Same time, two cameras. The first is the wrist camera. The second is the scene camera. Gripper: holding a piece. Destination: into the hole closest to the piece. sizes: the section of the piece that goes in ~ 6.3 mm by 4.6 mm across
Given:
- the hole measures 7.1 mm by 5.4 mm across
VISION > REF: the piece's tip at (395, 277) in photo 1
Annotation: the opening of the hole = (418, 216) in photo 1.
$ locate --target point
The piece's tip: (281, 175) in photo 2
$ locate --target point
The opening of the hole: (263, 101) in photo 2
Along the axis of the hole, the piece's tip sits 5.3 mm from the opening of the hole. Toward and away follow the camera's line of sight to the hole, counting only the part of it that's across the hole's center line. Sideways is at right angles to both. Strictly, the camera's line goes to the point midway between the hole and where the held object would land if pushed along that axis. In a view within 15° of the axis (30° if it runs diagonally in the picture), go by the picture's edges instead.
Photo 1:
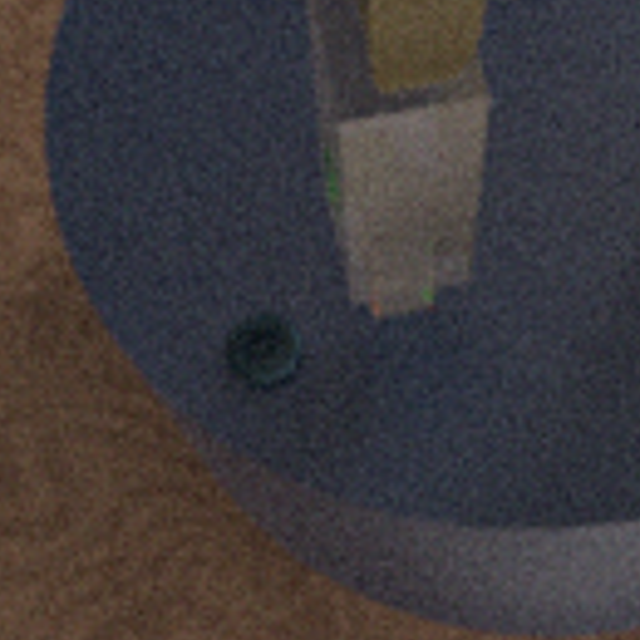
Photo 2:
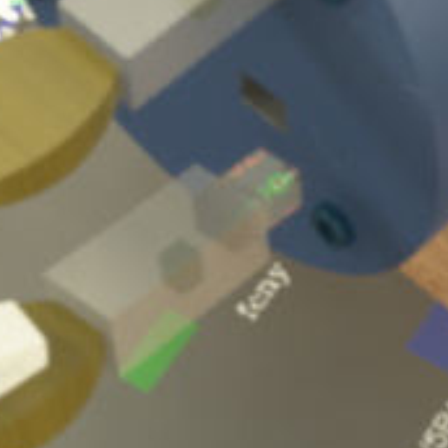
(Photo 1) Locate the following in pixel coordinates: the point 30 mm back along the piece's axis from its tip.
(395, 36)
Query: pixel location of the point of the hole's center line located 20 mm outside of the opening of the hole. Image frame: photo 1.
(385, 70)
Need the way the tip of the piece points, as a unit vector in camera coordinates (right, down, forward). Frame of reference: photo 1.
[0.00, 0.35, 0.94]
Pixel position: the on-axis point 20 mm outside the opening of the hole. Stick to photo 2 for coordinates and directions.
(136, 205)
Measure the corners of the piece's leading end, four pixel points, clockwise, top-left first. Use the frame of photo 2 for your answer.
(260, 148), (300, 171), (303, 202), (263, 179)
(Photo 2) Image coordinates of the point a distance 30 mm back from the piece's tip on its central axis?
(85, 323)
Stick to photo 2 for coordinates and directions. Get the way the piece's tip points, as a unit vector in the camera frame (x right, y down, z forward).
[0.69, -0.43, 0.59]
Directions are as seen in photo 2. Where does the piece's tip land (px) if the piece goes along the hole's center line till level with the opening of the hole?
(314, 148)
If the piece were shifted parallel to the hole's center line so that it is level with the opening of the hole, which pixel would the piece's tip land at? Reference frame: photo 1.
(403, 307)
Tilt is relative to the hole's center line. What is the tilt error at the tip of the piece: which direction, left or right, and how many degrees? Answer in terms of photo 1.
Left, 7°
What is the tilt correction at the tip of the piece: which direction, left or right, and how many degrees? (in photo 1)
Right, 7°
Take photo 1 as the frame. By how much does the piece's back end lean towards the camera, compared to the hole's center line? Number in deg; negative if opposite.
+2
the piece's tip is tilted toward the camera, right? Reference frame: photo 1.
no
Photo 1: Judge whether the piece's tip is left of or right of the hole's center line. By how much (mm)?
left, 3.0 mm
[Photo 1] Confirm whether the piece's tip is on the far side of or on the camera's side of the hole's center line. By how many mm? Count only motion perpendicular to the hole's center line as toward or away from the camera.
camera's side, 7.8 mm
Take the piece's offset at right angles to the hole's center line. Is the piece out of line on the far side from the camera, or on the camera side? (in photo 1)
On the camera side, 7.8 mm.
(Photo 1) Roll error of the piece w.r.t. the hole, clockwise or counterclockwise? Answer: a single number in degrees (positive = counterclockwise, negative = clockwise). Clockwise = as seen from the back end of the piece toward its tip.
+12
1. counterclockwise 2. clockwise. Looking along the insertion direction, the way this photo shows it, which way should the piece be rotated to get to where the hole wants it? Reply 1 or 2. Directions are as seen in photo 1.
2
